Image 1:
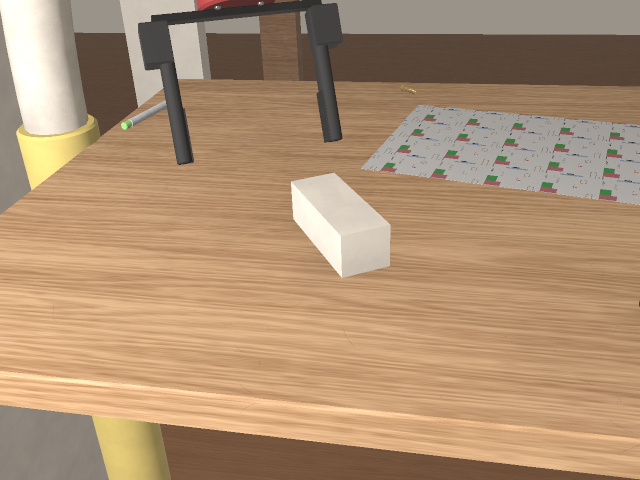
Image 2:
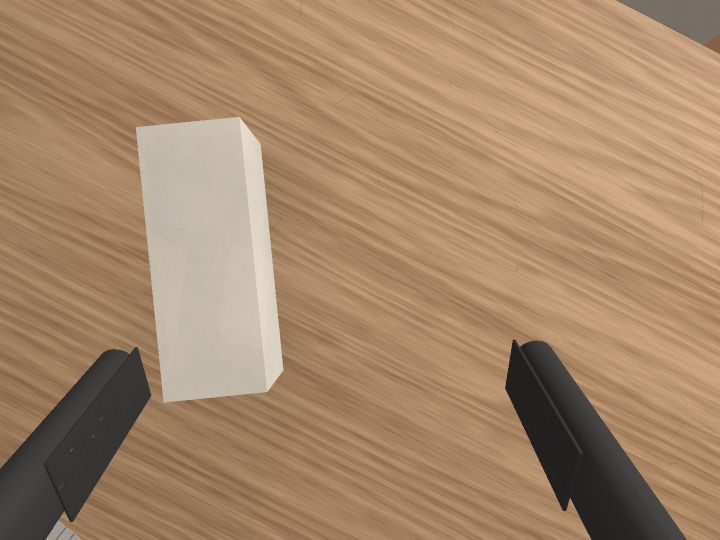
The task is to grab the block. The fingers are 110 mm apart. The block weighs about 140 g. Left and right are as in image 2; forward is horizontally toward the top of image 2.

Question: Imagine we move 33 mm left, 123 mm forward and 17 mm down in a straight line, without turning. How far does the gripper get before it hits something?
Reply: All the way
